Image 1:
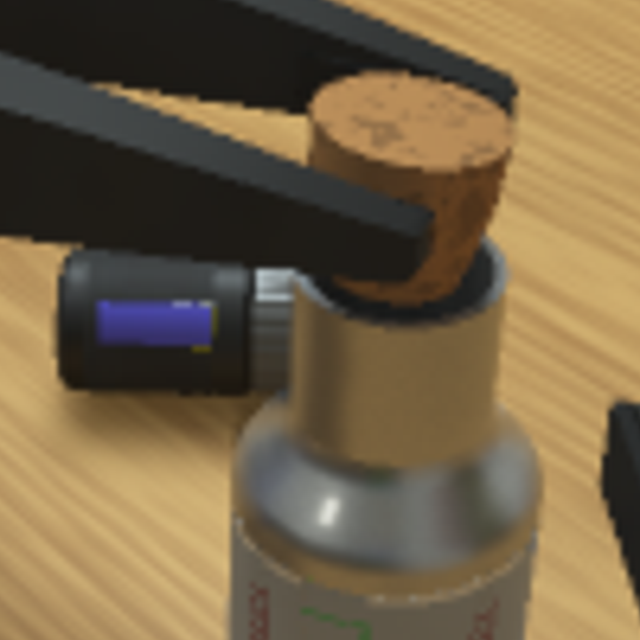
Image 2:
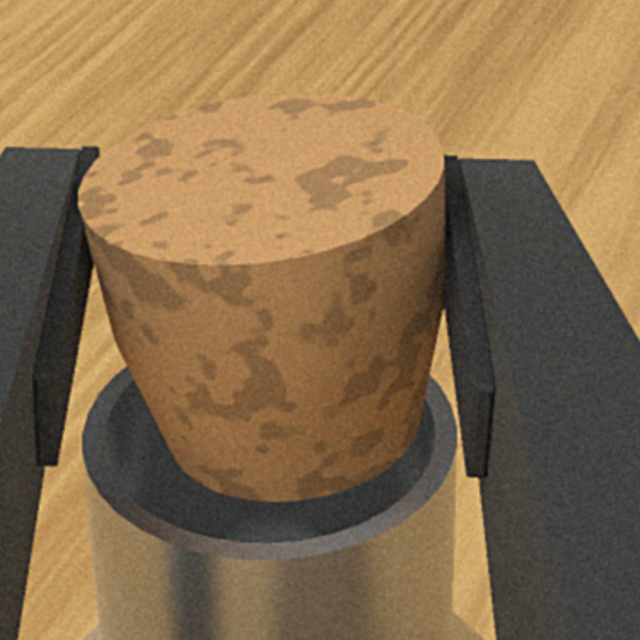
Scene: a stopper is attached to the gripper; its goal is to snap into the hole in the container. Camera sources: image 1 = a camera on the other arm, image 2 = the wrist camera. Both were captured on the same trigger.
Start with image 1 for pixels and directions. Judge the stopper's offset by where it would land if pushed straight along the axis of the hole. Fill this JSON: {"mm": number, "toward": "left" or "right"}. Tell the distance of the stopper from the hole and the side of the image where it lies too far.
{"mm": 2, "toward": "left"}
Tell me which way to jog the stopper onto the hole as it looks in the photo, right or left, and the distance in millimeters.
Right, 2 millimeters
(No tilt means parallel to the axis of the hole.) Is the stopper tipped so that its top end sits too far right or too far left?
right
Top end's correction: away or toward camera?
toward
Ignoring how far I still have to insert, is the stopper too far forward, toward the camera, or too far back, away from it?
It's too far forward.
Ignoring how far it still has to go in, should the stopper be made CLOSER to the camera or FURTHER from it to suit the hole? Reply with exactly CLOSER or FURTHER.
FURTHER
